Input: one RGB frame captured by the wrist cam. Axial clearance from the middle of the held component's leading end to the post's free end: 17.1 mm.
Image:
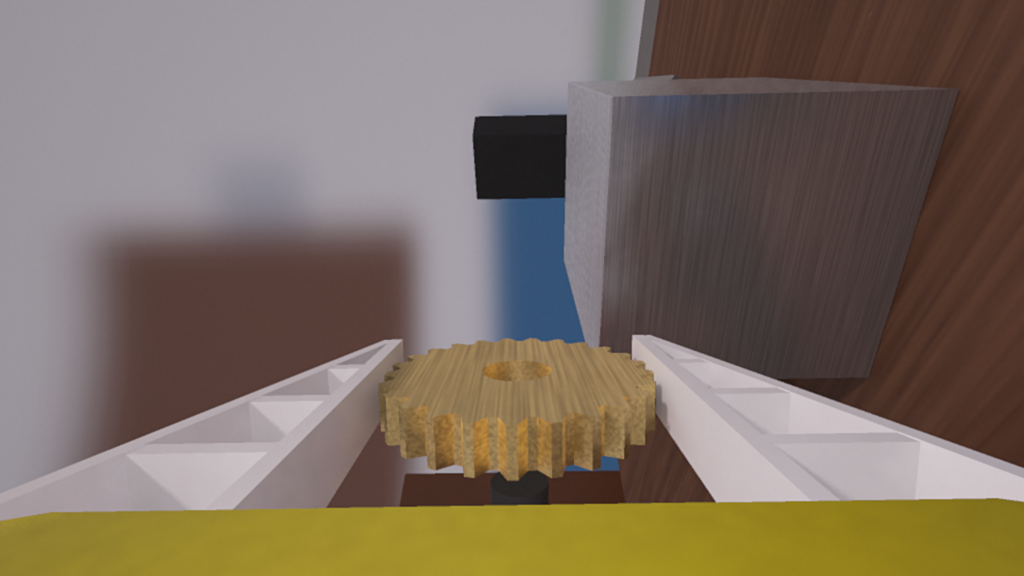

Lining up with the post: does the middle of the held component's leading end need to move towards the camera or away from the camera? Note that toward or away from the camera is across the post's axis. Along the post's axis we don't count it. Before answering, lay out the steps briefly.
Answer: Leading end at [517, 412], post at [519, 481]
Gap along the axis ≈ 17.1 mm
Pushed straight on, it lands at [519, 483]
Its miss has a component of 2.0 px towards the camera
Scale that way ≈ 2.26 px/mm
Offset = 2.0 / 2.26 = 0.9 mm
So: away
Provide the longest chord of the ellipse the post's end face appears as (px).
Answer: 58 px
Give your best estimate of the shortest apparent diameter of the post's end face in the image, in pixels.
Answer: 30 px
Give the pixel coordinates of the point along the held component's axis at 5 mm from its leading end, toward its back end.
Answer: [517, 390]
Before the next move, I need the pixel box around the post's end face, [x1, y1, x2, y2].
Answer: [490, 467, 548, 496]
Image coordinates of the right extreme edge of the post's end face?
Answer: [548, 480]
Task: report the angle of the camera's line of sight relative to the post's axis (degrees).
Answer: 61°
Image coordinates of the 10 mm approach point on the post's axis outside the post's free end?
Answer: [518, 440]
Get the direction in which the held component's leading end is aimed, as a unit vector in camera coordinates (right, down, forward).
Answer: [0.02, 0.99, 0.14]
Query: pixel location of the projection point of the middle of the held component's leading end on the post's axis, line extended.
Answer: [517, 410]
